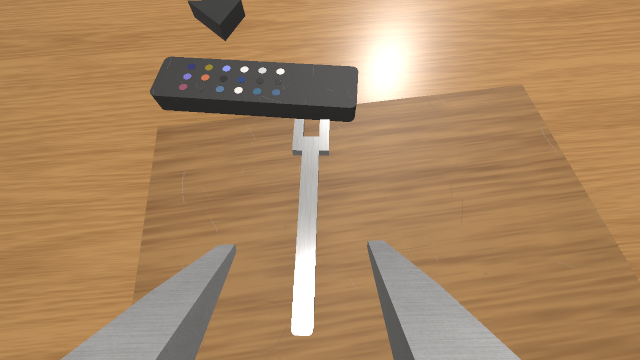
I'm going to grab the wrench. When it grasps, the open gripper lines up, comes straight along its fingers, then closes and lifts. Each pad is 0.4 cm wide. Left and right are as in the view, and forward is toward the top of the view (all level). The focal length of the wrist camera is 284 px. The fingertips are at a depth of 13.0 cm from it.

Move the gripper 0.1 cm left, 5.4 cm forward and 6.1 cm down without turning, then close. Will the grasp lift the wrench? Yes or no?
No

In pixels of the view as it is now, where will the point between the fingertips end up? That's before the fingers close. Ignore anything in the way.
[308, 191]

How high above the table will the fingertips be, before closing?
0.8 cm

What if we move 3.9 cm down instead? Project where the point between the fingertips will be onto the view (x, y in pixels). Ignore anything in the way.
[306, 261]

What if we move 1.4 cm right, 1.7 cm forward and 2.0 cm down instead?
[331, 222]

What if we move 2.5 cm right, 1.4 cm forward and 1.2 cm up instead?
[356, 208]

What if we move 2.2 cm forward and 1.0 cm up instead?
[301, 192]

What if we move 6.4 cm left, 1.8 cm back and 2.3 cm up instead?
[117, 281]

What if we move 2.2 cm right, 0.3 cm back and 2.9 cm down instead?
[346, 263]

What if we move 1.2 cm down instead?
[303, 251]
